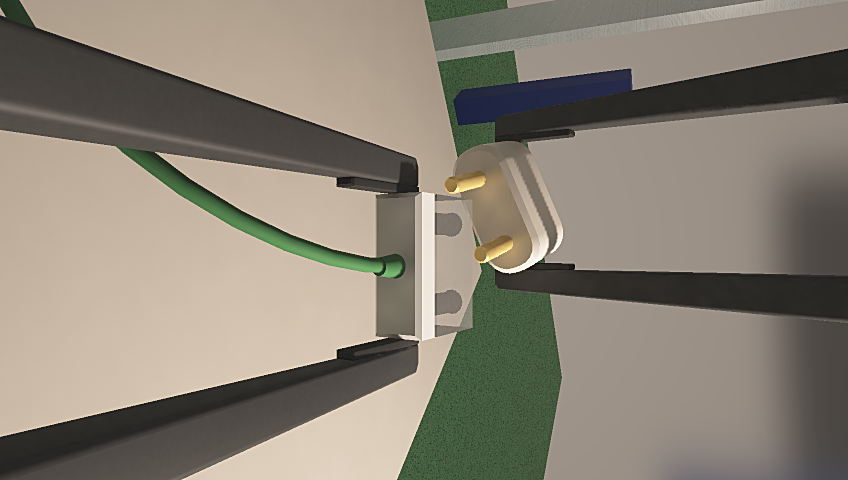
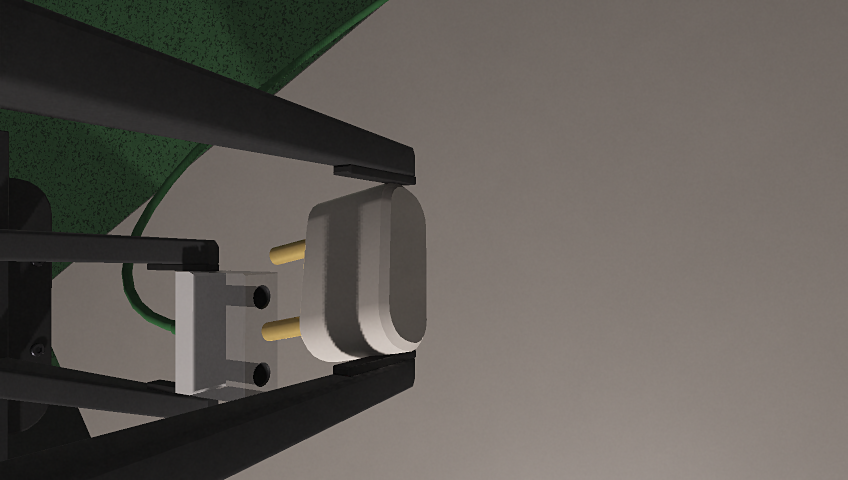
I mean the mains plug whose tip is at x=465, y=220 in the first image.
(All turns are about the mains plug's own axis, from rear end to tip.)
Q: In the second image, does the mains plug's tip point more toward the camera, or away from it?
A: away
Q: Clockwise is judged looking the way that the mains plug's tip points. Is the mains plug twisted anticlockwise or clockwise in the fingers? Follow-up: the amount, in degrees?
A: clockwise, 20 degrees
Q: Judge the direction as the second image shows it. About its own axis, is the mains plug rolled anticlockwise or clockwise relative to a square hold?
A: clockwise
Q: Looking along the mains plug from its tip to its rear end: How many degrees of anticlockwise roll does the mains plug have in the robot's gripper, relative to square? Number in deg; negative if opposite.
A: +20
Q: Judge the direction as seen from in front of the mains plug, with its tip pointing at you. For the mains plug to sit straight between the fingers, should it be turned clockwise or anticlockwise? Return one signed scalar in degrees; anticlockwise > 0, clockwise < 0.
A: -20
